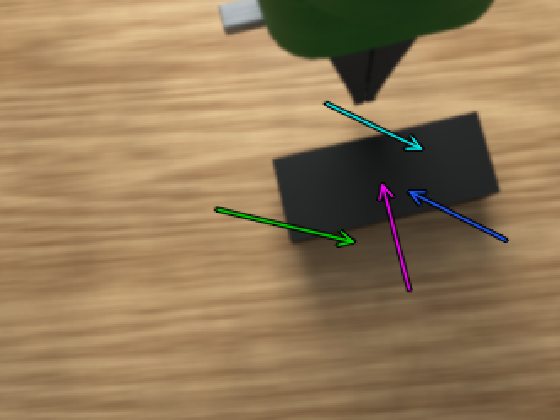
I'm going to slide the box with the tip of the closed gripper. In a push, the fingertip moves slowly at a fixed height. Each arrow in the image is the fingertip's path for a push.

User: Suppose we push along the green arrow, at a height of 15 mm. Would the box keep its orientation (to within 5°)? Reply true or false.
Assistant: false
